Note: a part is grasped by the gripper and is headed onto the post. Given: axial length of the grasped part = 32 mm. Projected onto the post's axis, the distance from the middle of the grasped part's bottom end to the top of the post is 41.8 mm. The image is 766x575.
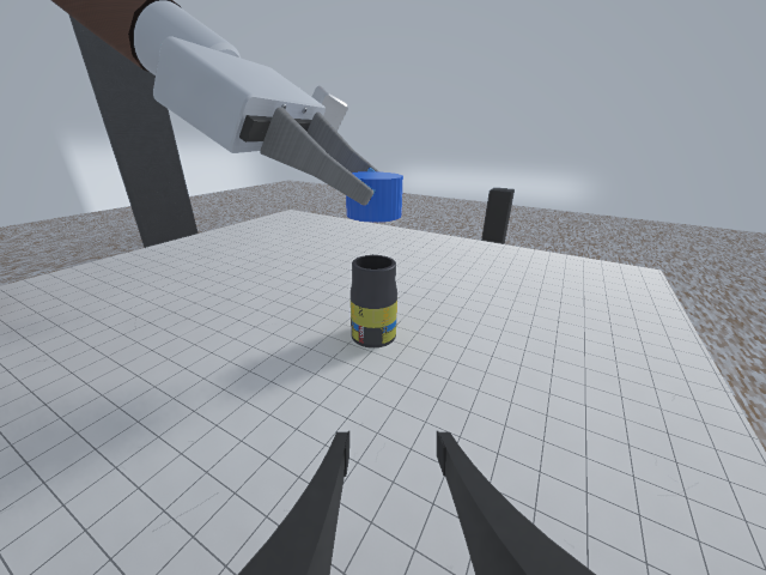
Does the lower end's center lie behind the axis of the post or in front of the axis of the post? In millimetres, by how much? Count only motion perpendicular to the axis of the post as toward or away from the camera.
Hard to tell from this view: somewhere between 4.0 mm in front and 8.0 mm behind. I'd look again from closer, or from another side.
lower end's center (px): (374, 215)
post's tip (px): (374, 262)
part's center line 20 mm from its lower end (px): (374, 190)
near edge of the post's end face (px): (374, 270)
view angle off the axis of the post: 68 degrees
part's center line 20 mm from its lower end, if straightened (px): (374, 190)
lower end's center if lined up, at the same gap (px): (374, 215)
